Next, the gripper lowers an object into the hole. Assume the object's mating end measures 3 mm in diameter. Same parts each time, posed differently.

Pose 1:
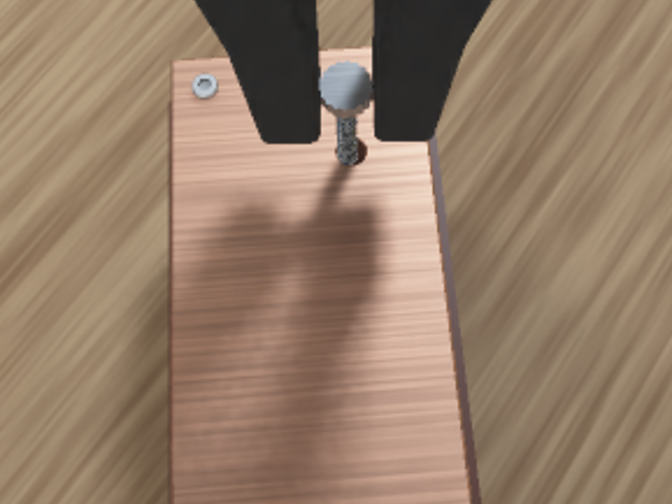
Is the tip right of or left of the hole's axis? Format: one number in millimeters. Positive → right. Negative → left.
-1
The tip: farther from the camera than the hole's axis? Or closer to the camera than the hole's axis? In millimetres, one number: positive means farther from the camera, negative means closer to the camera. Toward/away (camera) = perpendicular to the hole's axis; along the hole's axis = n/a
-2
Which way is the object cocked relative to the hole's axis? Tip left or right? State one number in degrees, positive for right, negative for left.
0.0

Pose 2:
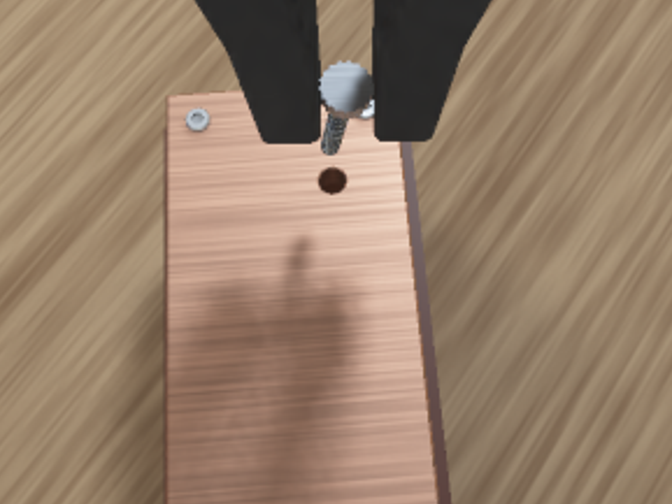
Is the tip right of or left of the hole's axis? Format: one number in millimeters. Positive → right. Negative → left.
0
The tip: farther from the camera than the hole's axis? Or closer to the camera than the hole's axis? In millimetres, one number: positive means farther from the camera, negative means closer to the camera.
-2
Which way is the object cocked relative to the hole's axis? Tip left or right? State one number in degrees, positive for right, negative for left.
-6.3

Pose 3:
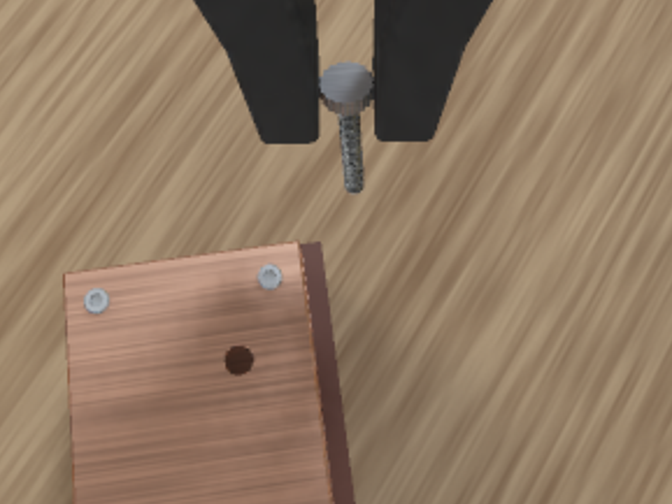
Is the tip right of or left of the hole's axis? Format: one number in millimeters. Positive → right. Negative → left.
+18
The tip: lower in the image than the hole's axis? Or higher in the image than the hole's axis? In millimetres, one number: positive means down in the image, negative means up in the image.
-22
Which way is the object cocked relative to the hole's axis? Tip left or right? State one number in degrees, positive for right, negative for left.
+3.0

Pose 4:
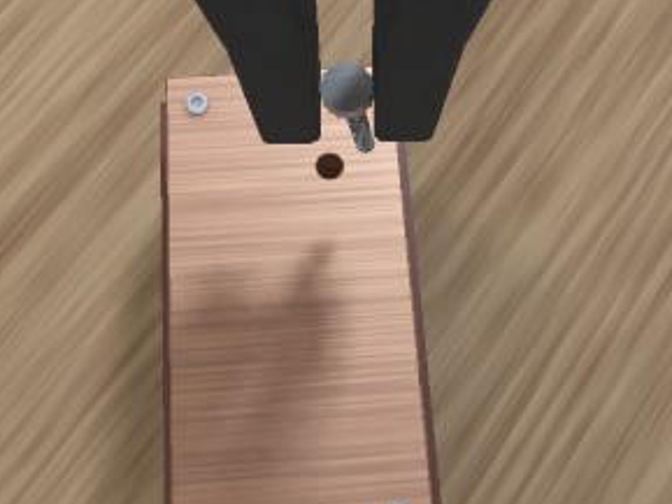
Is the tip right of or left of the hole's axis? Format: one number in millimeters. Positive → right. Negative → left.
+5
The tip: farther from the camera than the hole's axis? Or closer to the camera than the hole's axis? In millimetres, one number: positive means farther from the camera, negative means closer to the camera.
-3
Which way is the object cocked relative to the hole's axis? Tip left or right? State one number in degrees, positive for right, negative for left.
+8.6

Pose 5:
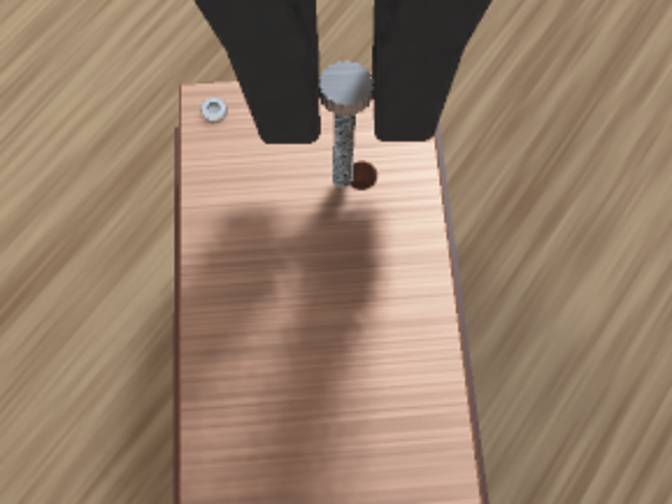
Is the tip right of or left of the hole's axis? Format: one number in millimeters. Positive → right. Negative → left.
-3
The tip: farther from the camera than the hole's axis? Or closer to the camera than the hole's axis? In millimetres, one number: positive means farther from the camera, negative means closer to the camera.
-2
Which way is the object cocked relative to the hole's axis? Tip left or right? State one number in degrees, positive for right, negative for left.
-1.4

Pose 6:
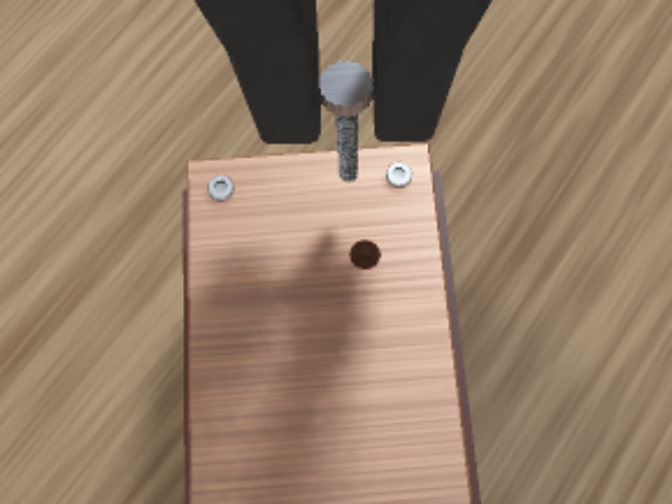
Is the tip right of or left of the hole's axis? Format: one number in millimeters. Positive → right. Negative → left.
-2
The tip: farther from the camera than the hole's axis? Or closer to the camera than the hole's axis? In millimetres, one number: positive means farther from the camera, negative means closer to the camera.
+8
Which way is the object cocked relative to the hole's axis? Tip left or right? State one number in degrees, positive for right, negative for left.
+0.5

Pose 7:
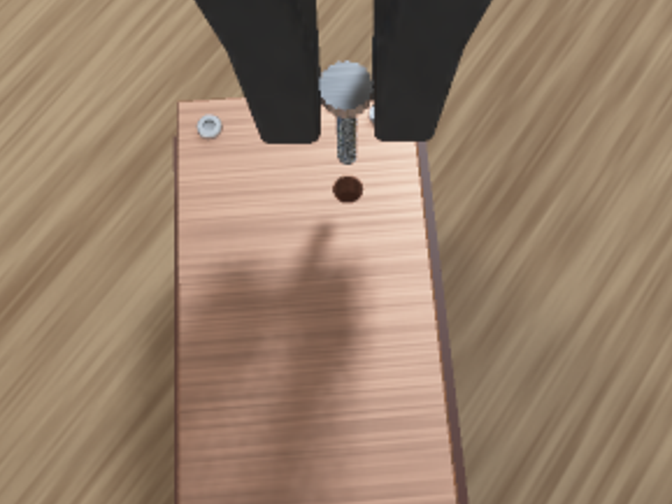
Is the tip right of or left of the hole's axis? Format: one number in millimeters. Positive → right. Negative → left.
0
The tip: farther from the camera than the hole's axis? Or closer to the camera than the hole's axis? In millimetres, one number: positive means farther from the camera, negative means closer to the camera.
0
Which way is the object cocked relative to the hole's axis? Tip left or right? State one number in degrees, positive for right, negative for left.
0.0

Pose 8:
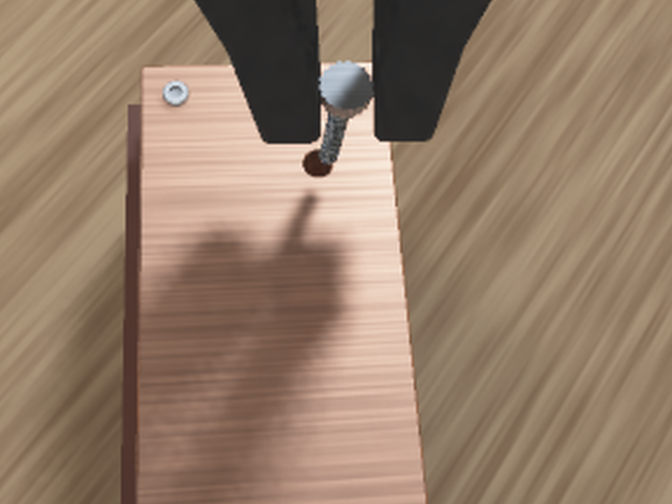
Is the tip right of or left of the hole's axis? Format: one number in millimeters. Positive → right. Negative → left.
+1
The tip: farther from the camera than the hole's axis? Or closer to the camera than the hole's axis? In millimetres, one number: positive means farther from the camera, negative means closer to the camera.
-2
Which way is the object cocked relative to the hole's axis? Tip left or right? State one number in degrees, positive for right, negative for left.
-0.6
